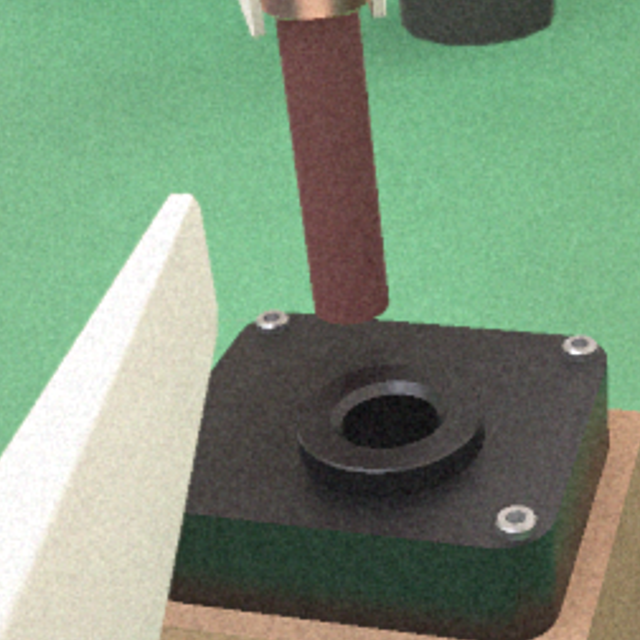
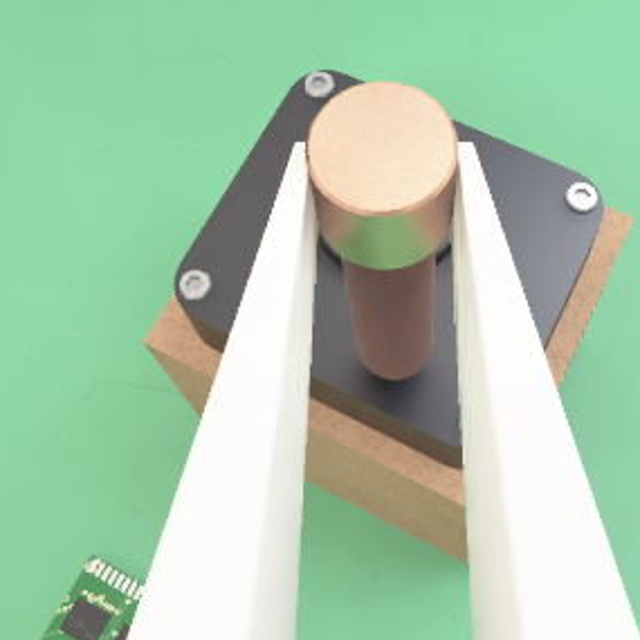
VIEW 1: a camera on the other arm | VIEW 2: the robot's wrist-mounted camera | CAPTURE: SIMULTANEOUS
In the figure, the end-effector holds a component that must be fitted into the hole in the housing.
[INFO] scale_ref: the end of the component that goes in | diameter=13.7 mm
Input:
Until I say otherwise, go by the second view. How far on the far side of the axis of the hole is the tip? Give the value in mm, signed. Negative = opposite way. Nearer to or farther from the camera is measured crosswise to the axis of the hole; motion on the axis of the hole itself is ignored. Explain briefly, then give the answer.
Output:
The second view: tip at (394, 342), hole at (387, 197)
The first view: tip at (351, 304), hole at (389, 413)
Let g be the gap along the axis, d the offset away from the second view's camera, and s the offset to the right in the second view
s ≈ -0.4 mm
In the second view it looks -26.0 mm out along the axis: 0.44 g + 0.9 d = -26.0
In the first view it looks 20.4 mm out along the axis: 0.83 g - 0.55 d - 0.09 s = 20.4
Solving: g = 4.1 mm, d = -30.9 mm
=> -30.9
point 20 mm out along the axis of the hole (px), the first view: (377, 309)
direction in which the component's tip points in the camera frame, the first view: [0.04, 0.87, 0.50]
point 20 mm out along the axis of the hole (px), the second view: (384, 149)
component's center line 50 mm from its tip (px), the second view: (386, 228)
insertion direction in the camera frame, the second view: [0.03, 0.42, 0.91]
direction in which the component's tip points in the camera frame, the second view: [0.03, 0.42, 0.91]
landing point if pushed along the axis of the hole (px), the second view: (395, 349)
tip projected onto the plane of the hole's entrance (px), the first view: (354, 323)
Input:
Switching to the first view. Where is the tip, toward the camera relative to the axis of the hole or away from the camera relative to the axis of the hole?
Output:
away
